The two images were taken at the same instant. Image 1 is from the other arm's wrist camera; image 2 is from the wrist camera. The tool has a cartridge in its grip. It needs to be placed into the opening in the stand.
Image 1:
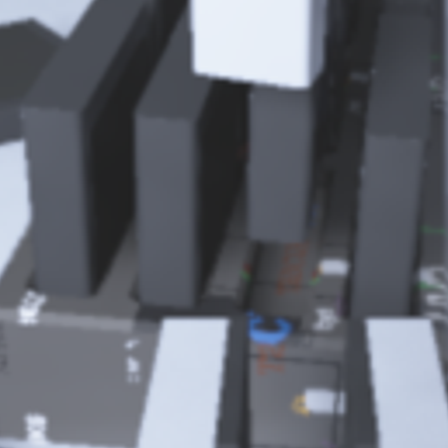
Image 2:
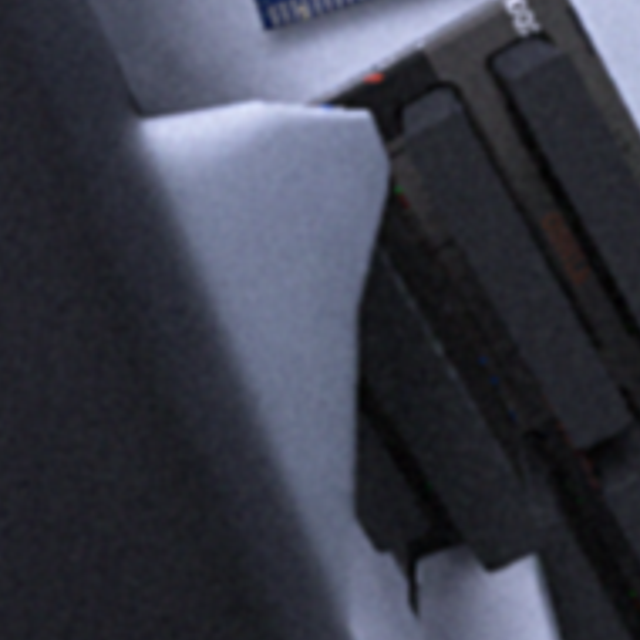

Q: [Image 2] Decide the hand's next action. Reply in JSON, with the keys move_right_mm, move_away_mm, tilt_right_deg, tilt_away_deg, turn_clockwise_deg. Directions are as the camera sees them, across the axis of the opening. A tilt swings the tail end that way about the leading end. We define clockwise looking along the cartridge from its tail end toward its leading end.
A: {"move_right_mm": 0.0, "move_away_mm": -0.3, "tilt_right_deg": 0, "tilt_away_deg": 0, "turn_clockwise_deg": 0}
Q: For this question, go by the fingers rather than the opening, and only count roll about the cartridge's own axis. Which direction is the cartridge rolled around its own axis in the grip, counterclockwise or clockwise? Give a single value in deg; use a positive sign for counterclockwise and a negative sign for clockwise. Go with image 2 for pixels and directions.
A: 9
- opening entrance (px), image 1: (288, 231)
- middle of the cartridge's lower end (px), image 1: (293, 167)
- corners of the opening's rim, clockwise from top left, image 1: (275, 162), (330, 166), (305, 314), (238, 308)
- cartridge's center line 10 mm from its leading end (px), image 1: (295, 112)
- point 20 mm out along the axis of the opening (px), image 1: (294, 123)
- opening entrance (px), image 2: (414, 285)
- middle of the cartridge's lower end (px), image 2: (415, 307)
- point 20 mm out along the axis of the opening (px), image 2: (416, 320)
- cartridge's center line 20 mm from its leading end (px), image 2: (417, 346)
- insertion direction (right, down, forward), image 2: [0.00, -0.19, 0.98]
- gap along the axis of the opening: 0.0119 m
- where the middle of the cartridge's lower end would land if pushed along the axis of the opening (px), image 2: (414, 287)
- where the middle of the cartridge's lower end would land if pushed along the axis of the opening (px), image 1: (289, 230)
